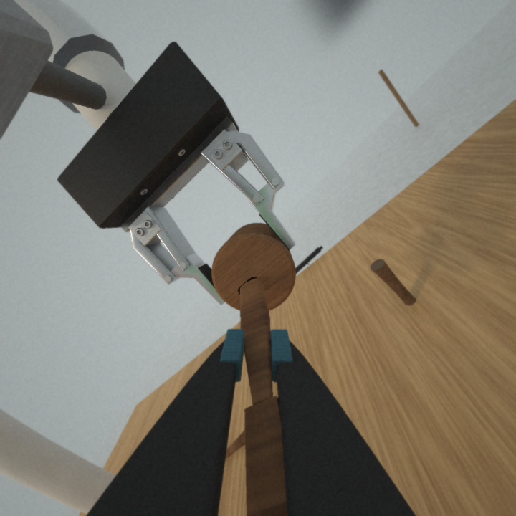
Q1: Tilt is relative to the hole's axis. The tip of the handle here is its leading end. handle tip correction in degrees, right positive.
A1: 8
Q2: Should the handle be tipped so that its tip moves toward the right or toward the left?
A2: Its tip should move toward the right.
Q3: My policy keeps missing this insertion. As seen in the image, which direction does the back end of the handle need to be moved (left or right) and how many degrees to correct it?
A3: Left, 8 degrees
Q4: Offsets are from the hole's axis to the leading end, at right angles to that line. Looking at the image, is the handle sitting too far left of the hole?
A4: No
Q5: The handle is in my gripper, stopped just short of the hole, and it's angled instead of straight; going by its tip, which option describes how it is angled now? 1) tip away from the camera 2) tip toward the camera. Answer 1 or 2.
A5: 2
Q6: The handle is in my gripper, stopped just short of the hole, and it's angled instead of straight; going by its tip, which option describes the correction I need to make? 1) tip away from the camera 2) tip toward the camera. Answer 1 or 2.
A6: 1
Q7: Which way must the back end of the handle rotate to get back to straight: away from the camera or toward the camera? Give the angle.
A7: Toward the camera, 5°
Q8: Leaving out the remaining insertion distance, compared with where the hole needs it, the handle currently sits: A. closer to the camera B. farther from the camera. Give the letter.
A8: A
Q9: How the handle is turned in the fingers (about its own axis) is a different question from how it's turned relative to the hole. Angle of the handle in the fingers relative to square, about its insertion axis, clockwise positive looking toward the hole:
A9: -26°
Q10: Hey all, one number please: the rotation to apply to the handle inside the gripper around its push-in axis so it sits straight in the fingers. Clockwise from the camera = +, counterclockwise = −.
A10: 26°
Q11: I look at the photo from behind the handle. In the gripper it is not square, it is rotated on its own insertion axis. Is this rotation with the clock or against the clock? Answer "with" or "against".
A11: against
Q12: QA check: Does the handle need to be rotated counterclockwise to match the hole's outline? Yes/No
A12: Yes
